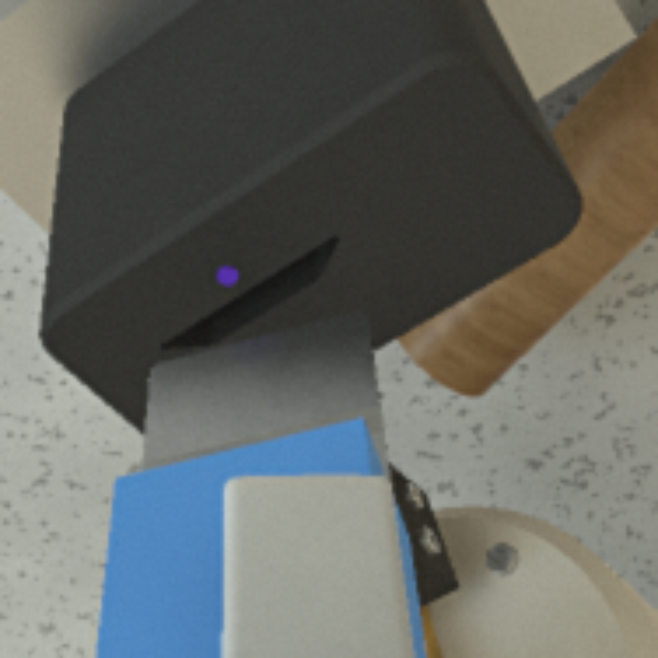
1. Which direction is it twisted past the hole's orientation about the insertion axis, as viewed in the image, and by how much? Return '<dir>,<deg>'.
clockwise,19
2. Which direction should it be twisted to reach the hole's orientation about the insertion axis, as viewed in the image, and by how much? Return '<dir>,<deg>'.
counterclockwise,19
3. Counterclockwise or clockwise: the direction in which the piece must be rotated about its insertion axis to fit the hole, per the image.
counterclockwise
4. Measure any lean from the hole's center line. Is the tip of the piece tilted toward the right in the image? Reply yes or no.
yes
